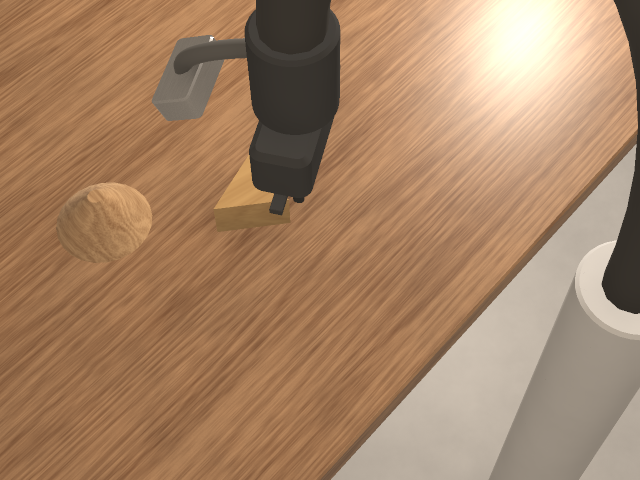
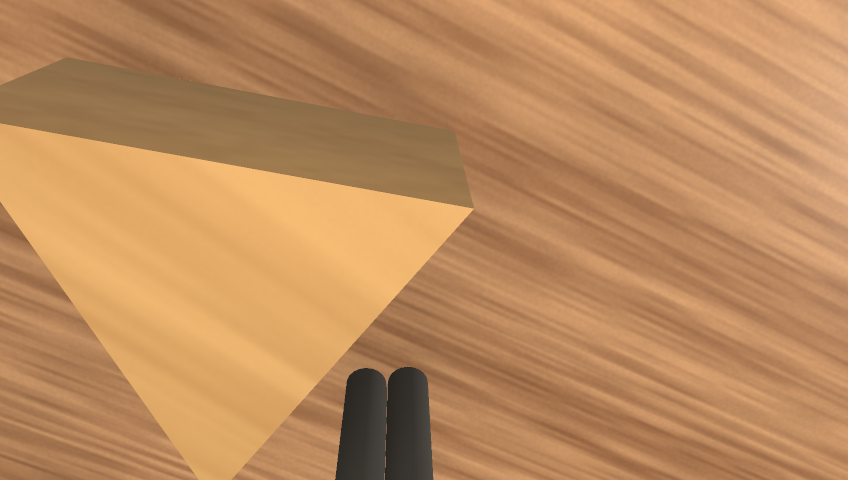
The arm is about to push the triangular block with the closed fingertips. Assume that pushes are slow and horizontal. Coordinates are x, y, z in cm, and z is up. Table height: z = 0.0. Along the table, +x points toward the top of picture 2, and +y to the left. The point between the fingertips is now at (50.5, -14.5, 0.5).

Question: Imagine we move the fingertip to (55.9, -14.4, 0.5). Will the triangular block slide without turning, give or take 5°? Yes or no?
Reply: No

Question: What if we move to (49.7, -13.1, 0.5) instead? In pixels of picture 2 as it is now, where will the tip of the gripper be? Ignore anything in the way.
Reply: (316, 422)

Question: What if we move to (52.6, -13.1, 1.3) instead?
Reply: (301, 311)
